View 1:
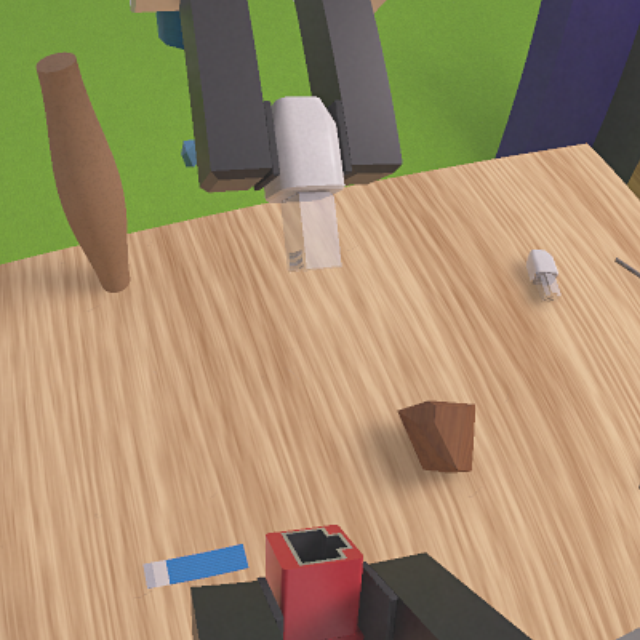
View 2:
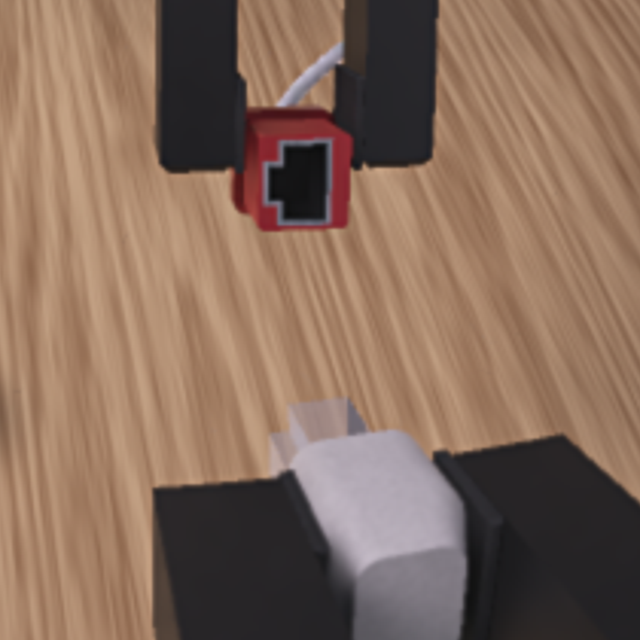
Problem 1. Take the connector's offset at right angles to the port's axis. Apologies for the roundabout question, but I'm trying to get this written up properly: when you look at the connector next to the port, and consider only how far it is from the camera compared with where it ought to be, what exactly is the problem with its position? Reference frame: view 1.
It's too far from the camera
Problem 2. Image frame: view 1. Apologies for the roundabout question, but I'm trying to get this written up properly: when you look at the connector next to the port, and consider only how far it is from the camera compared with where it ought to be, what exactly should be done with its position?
Move it closer to the camera
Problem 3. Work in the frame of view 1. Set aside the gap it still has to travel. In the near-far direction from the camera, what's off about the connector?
It's too far from the camera.
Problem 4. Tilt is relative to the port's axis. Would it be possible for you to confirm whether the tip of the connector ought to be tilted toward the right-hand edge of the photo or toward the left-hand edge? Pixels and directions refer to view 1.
It ought to be tilted toward the left-hand edge.
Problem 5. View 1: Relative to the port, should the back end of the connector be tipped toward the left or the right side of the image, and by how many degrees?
Toward the right side, 2 degrees
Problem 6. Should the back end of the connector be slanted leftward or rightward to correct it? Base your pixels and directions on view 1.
It should be slanted rightward.
